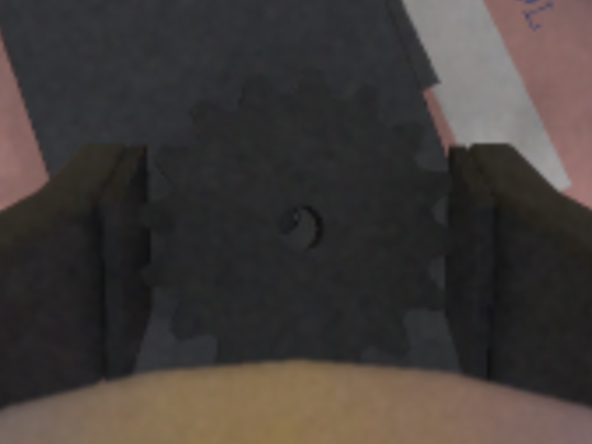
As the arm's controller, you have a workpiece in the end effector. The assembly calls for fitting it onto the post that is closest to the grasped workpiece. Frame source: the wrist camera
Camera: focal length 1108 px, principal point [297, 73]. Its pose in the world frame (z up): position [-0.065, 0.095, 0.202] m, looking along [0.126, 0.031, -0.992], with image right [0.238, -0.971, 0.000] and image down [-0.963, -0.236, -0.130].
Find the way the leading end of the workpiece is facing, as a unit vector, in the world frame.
[-0.04, 0.09, -1.00]
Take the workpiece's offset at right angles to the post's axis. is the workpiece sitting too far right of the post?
yes
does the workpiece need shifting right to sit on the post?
no
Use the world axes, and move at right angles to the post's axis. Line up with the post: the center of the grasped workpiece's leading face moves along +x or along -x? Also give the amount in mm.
+x, 1.2 mm
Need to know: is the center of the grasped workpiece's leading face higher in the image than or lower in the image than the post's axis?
Lower
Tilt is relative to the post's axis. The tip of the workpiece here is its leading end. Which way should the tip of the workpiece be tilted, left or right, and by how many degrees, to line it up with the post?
Right, 5 degrees
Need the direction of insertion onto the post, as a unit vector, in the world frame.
[0.00, 0.00, -1.00]
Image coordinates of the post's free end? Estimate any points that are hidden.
[278, 215]
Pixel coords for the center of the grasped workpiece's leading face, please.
[294, 229]
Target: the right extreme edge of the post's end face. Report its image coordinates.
[296, 215]
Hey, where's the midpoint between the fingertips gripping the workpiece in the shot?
[297, 228]
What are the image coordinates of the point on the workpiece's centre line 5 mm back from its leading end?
[297, 228]
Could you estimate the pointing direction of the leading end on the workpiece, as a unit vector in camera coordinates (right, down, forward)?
[-0.09, 0.15, 0.98]
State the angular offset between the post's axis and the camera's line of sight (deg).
1°
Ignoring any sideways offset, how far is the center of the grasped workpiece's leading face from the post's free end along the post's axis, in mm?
Unclear when looking along the axis: roughly 0 to 14 mm. A look from the side would help.
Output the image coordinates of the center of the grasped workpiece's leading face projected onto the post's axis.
[277, 215]
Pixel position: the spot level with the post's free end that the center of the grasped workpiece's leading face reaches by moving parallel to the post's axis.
[294, 228]
